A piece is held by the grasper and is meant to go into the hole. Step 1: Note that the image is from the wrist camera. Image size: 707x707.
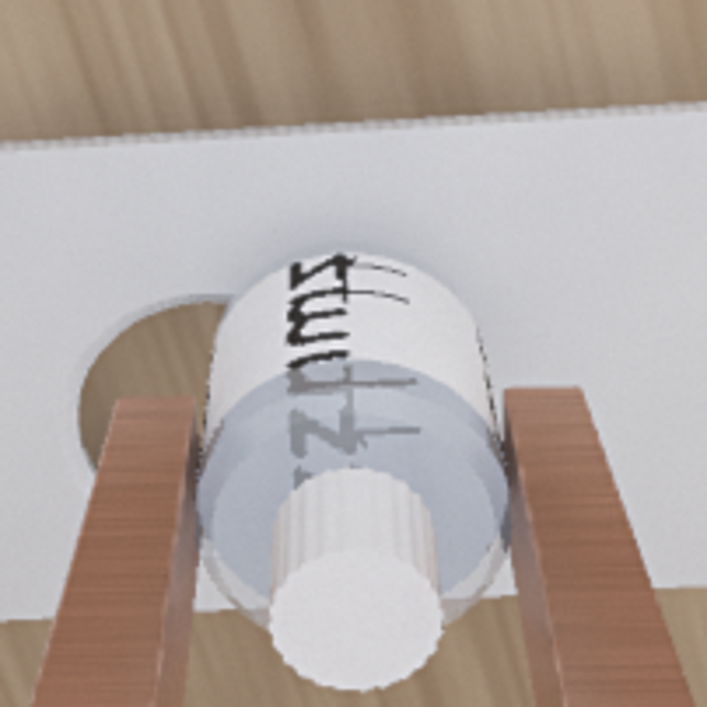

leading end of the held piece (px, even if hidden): (347, 353)
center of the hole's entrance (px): (215, 430)
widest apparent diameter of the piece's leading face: 235 px
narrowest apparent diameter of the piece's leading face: 202 px
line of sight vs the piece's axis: 33°
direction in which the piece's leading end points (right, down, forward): [0.01, -0.32, 0.95]
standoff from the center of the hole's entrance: 1 mm
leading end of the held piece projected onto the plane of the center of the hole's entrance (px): (347, 346)
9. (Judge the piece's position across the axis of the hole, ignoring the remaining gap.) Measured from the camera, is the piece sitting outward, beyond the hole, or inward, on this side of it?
Inward
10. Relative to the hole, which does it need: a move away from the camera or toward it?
away
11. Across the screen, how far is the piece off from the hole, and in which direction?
16 mm to the right
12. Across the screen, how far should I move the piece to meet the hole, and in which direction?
16 mm to the left
